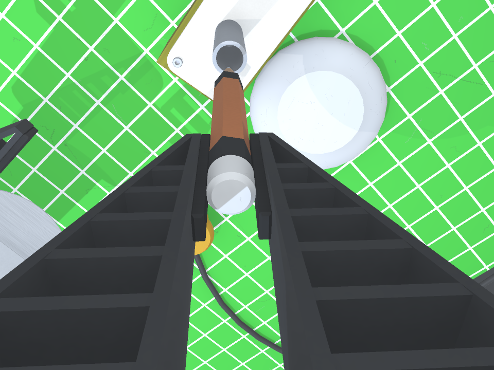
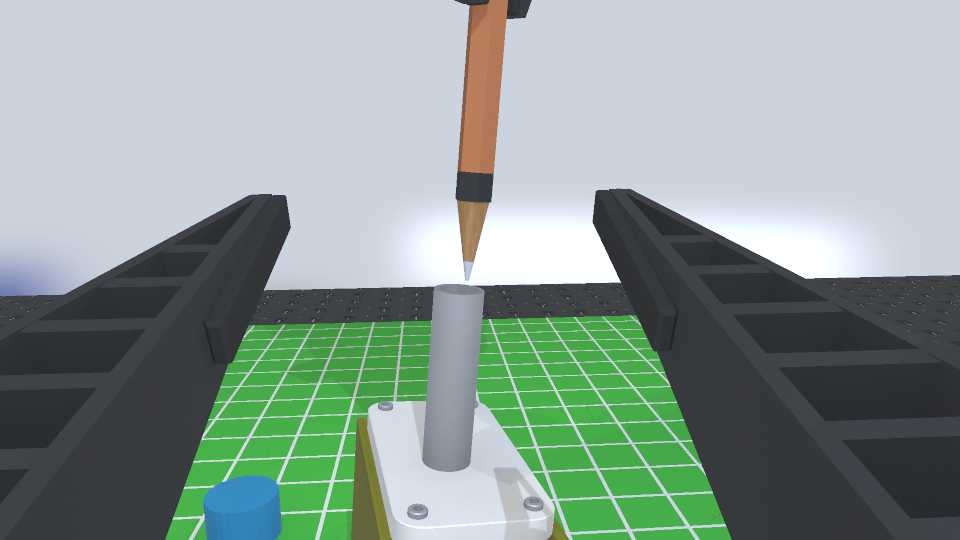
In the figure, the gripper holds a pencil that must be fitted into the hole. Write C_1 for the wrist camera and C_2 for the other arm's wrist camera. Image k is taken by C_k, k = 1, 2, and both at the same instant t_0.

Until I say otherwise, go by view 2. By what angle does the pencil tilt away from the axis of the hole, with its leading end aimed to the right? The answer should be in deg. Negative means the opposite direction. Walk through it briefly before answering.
Leading end at (467, 280)
50 mm back along its center line: (483, 72)
If it were straight, that would be at (483, 72)
The difference has a component of 0.0 px to the left
At about 4.25 px/mm, that's 0.0 / 4.25 = 0.0 mm
Its tail end leans asin(0.0 / 50) = 0° that way
=> 0
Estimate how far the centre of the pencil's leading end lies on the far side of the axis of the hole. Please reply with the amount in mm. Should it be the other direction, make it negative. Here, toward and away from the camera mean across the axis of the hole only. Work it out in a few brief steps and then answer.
View 2: leading end at (467, 280), hole at (459, 289)
View 1: leading end at (228, 68), hole at (229, 58)
Let g be the gap along the axis, d the offset away from view 2's camera, and s the offset to the right in view 2
s ≈ 1.8 mm
In view 2 it looks 2.3 mm out along the axis: 0.98 g + 0.21 d = 2.3
In view 1 it looks -0.6 mm across the axis (right is positive): 0.79 d + 0.61 s = -0.6
Solving: g = 2.8 mm, d = -2.1 mm
=> -2.1
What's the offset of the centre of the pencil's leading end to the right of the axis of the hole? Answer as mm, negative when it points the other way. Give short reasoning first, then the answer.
Leading end at (467, 280), hole at (459, 289)
Gap along the axis ≈ 2.8 mm
Pushed straight in, it lands at (466, 291)
Its miss has a component of 7.0 px to the right
Scale that way ≈ 3.98 px/mm
Offset = 7.0 / 3.98 = 1.8 mm
=> 1.8
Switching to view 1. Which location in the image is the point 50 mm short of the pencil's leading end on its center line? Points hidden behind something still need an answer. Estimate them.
(229, 118)
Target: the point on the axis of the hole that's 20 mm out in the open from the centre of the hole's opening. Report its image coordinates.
(230, 73)
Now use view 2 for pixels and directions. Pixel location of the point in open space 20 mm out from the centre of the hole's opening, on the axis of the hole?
(465, 210)
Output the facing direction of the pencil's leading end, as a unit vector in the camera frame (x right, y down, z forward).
[-0.08, 0.98, 0.18]
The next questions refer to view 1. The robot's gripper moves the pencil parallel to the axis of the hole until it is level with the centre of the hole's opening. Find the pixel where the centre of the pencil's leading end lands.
(228, 66)
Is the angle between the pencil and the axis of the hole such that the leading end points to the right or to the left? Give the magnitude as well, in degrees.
0°
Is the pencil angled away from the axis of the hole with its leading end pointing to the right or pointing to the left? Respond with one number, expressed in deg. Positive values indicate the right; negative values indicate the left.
0
